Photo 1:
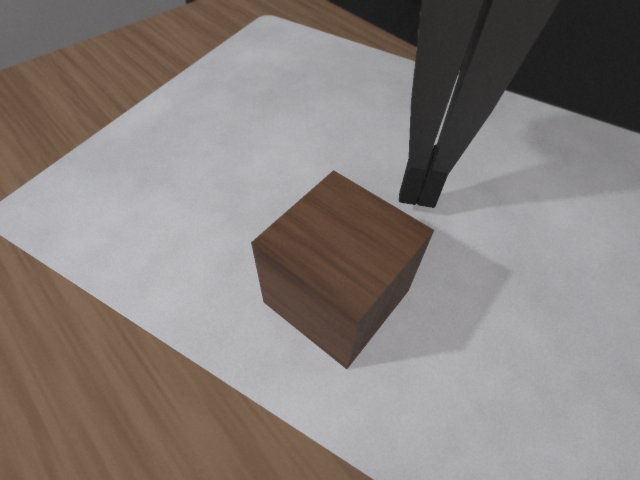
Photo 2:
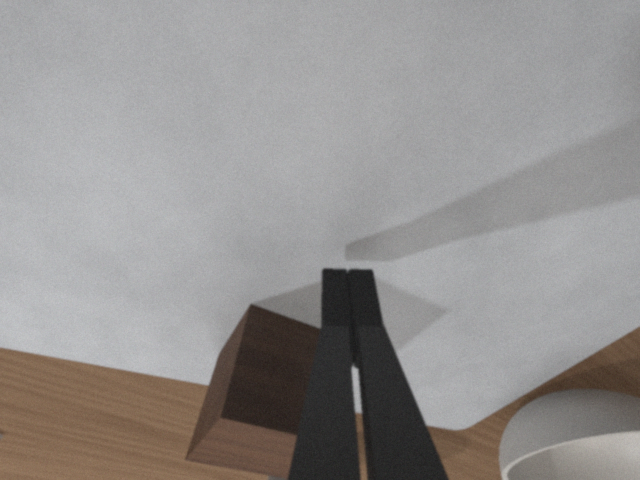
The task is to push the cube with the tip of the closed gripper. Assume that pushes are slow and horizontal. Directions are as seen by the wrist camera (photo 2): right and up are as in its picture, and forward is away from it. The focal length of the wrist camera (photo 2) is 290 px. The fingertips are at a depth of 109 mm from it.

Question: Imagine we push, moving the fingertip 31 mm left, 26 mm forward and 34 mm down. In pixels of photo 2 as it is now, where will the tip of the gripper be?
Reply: (275, 341)

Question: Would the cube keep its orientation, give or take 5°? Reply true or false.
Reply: false

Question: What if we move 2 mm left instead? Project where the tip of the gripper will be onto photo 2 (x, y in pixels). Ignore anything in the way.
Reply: (342, 276)

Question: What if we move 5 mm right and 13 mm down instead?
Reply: (359, 311)

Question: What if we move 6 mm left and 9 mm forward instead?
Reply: (330, 273)
